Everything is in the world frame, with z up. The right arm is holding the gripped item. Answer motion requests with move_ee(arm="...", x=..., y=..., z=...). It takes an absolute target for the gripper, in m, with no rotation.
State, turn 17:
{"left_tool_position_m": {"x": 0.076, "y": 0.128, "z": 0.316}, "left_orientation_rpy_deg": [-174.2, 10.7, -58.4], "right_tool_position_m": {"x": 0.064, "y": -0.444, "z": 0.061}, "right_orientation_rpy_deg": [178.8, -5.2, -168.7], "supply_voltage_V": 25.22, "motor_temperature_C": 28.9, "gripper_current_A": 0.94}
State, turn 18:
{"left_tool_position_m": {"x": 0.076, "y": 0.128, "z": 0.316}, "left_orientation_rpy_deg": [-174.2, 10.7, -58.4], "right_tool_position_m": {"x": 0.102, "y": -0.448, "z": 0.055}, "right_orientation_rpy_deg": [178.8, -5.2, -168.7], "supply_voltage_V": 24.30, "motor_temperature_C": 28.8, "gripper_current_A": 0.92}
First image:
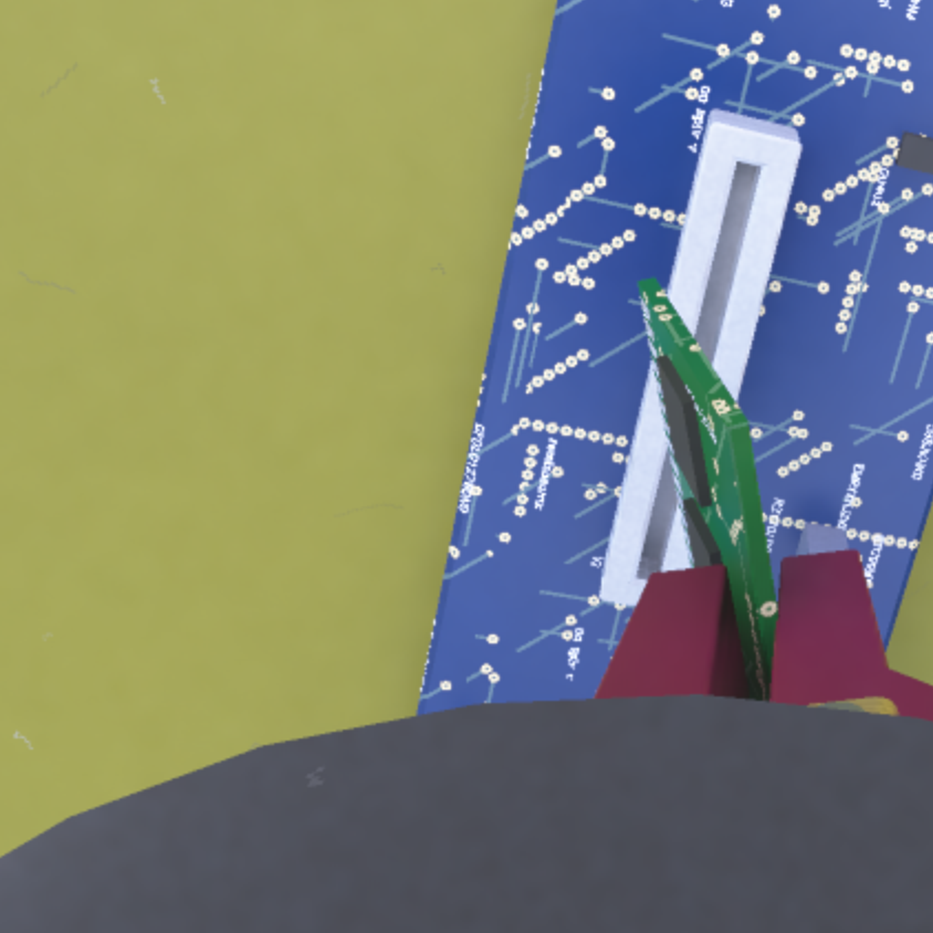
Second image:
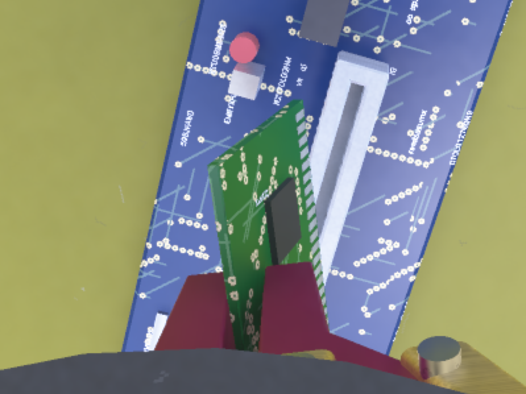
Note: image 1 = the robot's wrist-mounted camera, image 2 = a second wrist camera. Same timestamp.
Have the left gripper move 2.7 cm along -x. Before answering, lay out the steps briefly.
Now at {"x": 0.076, "y": 0.128, "z": 0.316}
Move by {"x": -0.027, "y": 0.000, "z": 0.000}
x: 0.076 - 0.027 = 0.049
y: 0.128 + 0.000 = 0.128
z: 0.316 + 0.000 = 0.316
So: move_ee(arm="left", x=0.049, y=0.128, z=0.316)
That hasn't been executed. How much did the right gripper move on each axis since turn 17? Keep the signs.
{"x": 0.038, "y": -0.004, "z": -0.006}
